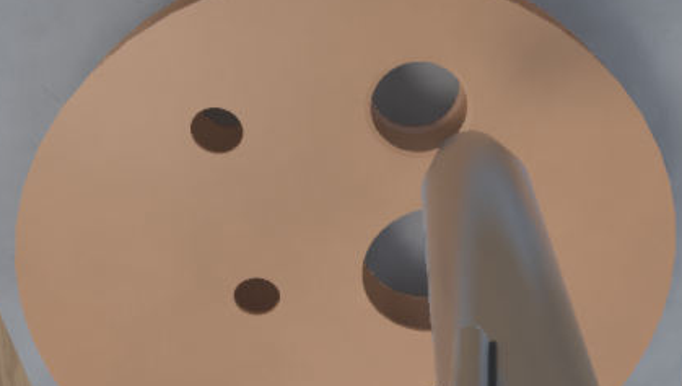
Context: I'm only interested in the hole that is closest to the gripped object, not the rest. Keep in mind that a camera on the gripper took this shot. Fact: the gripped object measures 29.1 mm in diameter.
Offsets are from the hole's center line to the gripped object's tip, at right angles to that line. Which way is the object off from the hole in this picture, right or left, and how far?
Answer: Right, 10.8 mm
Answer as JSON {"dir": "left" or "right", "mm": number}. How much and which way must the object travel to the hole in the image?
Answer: {"dir": "left", "mm": 10.8}
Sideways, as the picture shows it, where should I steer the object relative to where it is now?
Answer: Further left
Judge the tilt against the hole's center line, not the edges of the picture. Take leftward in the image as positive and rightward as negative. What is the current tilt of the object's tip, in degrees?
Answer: -3°
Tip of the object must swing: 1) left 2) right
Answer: 1
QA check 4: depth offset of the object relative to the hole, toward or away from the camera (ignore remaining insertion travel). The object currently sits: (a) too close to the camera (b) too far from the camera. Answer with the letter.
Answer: a
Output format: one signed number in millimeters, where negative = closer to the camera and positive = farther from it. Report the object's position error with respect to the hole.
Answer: -2.7
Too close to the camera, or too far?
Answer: Too close.
